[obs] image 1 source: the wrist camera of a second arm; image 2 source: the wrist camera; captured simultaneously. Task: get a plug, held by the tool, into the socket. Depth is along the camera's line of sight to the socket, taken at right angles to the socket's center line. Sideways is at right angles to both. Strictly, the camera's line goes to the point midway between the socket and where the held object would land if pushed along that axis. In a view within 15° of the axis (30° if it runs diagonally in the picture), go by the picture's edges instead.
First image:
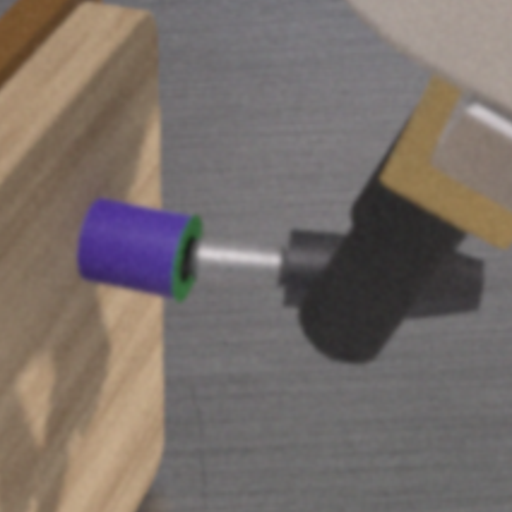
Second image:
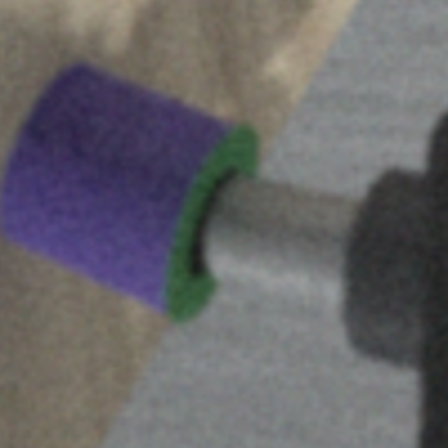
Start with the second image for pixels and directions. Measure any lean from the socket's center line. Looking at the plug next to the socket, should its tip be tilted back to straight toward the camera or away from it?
Its tip should be tilted back toward the camera.
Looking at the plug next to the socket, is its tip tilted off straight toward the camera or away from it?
Its tip is tilted off away from the camera.
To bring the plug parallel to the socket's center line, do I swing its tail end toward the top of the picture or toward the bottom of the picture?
Down
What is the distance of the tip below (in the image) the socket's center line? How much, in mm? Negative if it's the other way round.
0.0
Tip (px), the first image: (192, 259)
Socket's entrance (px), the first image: (187, 258)
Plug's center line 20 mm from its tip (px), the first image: (364, 274)
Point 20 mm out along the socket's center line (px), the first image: (353, 292)
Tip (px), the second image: (222, 224)
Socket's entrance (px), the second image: (214, 221)
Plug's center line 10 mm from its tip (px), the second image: (367, 256)
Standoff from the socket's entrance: 0.6 mm
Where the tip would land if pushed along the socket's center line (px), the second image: (214, 220)
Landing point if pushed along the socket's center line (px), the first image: (188, 258)
